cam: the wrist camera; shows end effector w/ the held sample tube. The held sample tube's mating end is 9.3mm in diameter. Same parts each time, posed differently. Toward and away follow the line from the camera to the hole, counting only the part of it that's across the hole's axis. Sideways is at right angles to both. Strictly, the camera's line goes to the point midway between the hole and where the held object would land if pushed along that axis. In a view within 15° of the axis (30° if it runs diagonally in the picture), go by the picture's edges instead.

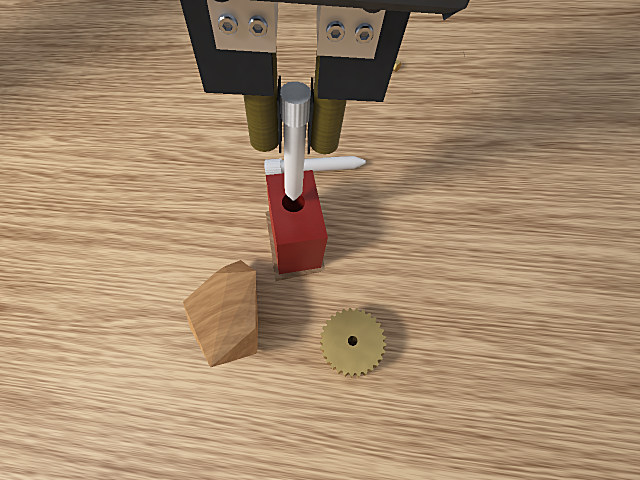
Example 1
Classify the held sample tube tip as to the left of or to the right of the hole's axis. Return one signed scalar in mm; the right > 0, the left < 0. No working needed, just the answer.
0.0
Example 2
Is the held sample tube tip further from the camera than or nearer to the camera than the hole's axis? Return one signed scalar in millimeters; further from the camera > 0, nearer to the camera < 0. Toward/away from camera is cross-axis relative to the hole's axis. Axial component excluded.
0.0

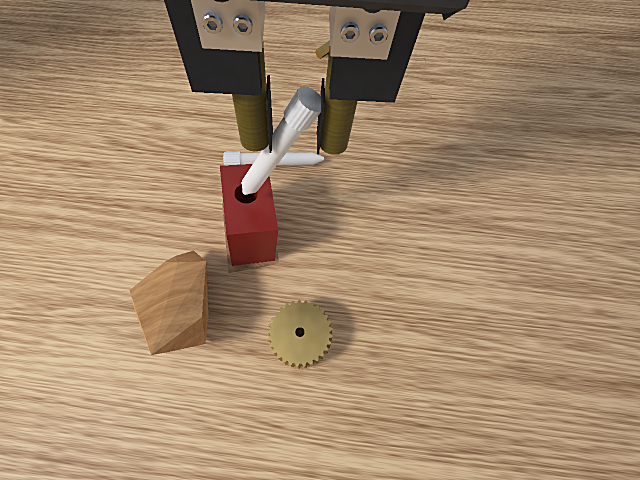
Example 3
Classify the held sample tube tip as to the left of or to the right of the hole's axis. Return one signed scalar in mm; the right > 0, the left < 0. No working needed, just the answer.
-0.6
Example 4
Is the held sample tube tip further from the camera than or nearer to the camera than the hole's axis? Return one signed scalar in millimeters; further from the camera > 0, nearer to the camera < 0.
-5.5

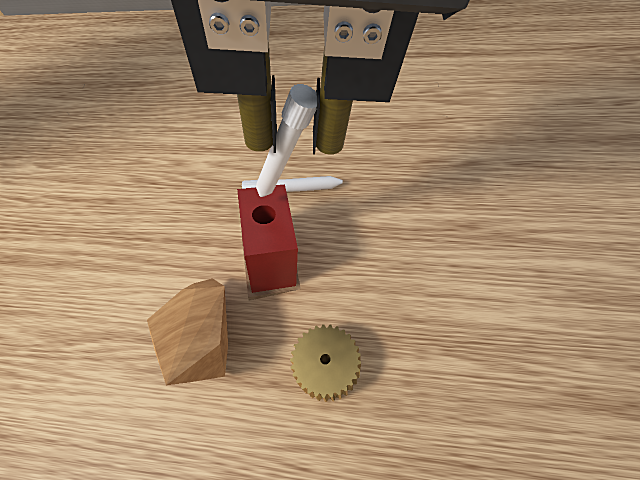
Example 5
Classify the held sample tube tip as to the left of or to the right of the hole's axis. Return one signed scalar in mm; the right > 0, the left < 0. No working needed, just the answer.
-0.4
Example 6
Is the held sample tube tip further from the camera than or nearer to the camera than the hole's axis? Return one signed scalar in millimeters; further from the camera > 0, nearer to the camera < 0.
+7.1

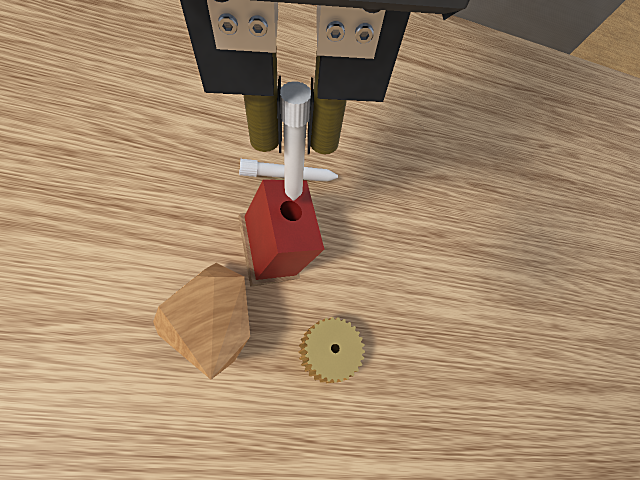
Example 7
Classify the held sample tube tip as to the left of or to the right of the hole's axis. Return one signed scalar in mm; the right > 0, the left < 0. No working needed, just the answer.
-2.8
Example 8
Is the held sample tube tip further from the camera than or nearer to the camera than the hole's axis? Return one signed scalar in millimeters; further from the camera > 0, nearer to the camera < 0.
+2.9

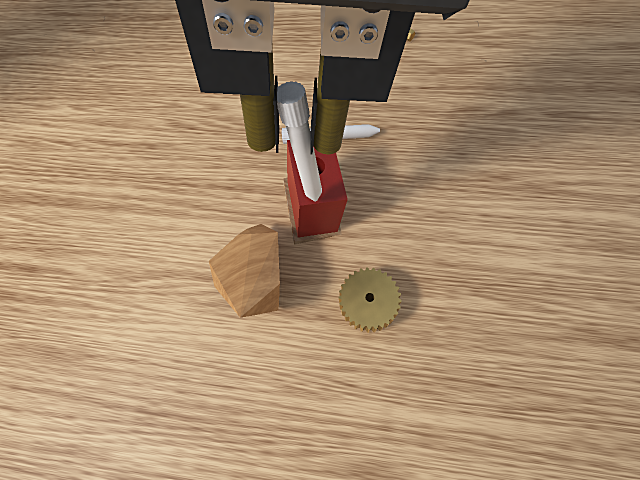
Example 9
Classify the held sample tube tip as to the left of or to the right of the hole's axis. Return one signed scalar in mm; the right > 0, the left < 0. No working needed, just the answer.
+3.0
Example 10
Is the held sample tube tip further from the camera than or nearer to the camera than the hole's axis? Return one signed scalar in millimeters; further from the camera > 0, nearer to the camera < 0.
-23.6

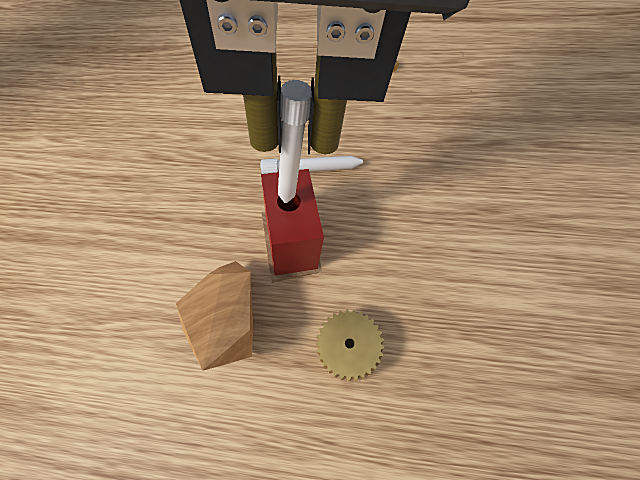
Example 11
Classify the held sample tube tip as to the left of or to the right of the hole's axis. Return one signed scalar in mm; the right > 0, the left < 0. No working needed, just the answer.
-1.6
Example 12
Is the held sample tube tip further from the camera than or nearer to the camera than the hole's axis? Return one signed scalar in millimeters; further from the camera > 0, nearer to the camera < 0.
-0.2

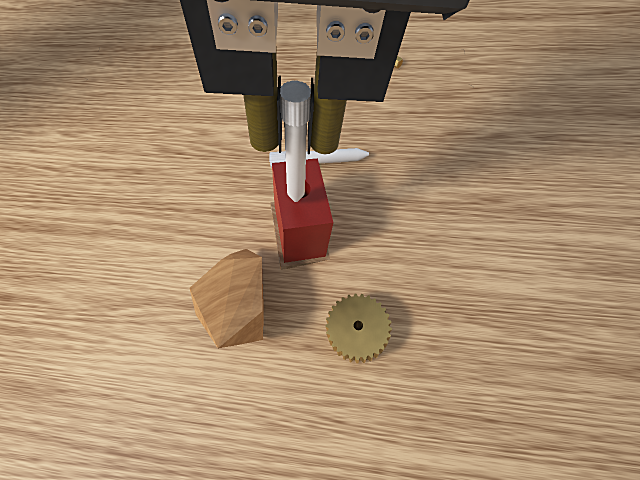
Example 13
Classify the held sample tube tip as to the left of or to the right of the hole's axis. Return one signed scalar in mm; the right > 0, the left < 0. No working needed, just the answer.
-1.5
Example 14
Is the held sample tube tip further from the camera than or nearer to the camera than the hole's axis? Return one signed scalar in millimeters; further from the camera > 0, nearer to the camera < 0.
-9.6

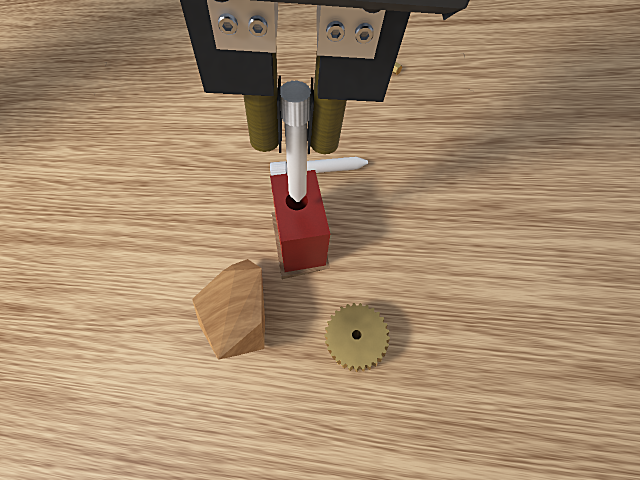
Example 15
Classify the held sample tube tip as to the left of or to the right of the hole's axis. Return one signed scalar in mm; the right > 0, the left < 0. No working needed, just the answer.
+0.6
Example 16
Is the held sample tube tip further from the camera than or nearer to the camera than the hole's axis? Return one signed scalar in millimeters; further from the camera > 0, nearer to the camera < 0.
-5.5
